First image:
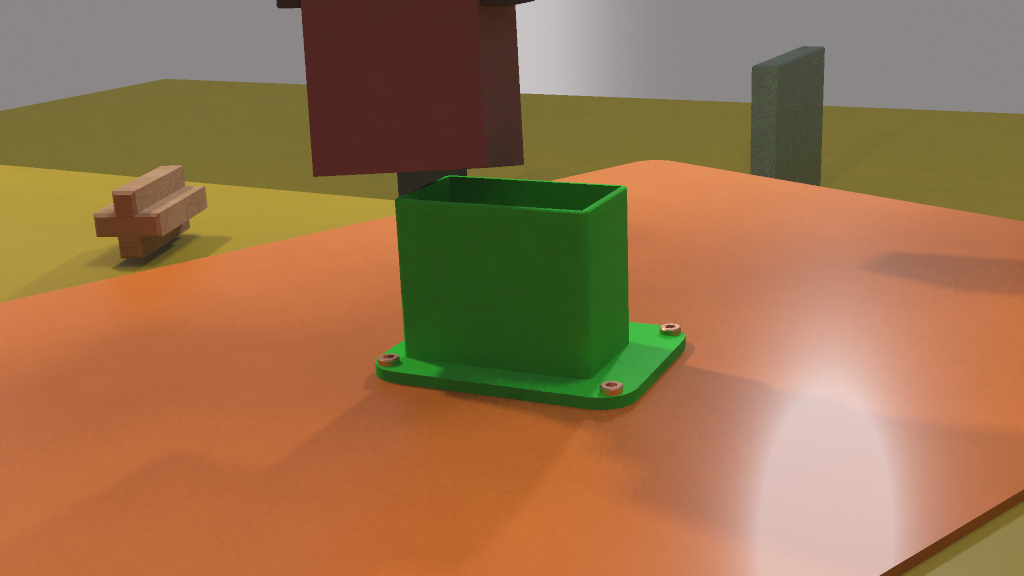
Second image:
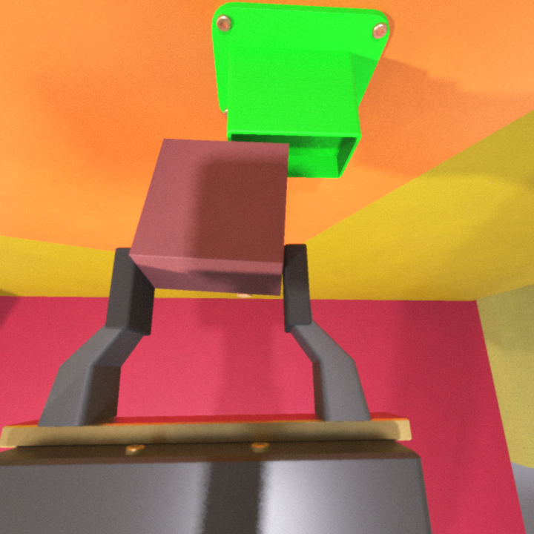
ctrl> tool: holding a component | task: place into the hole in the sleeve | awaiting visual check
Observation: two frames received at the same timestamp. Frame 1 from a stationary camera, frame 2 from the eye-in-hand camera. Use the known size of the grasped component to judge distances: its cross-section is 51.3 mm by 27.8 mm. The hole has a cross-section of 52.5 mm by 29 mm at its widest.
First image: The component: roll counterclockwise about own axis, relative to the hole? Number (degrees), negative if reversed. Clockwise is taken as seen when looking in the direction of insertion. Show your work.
Across its leading end, its midline runs from (337, 175) to (505, 166)
Matched to the hole, that would run from (341, 174) to (503, 166)
So it's rolled about 4° counterclockwise
Final answer: +4
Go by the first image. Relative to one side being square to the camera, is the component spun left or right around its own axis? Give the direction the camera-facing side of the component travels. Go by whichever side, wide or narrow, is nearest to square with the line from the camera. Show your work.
Across its leading end, its midline runs from (337, 175) to (505, 166)
Square to the camera, that would run from (326, 176) to (512, 165)
So it's rolled about 25° left
Final answer: Left
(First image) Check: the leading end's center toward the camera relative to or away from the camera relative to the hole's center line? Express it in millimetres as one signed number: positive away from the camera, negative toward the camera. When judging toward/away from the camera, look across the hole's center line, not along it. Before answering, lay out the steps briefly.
The first image: leading end at (419, 170), hole at (511, 192)
The second image: leading end at (229, 166), hole at (290, 157)
Let g be the gap along the axis, d the offset away from the first image's camera, and s the offset to the right in the first image
s ≈ -24.6 mm
In the first image it looks 6.9 mm out along the axis: 0.98 g + 0.22 d + 0.01 s = 6.9
In the second image it looks 1.5 mm out along the axis: 0.81 g - 0.56 d - 0.18 s = 1.5
Solving: g = 4.6 mm, d = 11.9 mm
Final answer: +11.9
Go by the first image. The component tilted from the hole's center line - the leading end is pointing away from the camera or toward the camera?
Toward
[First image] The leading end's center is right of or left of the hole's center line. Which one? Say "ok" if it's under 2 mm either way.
Left
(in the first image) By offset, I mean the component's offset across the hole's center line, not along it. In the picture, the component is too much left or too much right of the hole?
Too much left
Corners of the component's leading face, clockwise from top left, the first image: (313, 176), (361, 173), (524, 165), (486, 167)
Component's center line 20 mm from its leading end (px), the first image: (415, 97)
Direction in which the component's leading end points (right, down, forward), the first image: [0.06, 0.99, 0.11]
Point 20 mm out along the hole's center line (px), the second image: (292, 196)
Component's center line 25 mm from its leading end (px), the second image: (222, 211)
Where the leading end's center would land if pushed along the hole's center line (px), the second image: (229, 157)
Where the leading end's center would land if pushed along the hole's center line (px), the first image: (420, 187)
